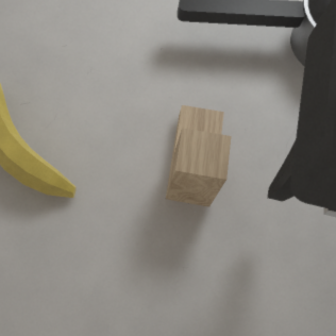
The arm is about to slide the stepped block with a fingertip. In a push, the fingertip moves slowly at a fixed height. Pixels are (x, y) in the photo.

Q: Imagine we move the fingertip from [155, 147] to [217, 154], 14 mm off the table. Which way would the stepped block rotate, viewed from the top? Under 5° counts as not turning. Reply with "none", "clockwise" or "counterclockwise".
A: clockwise
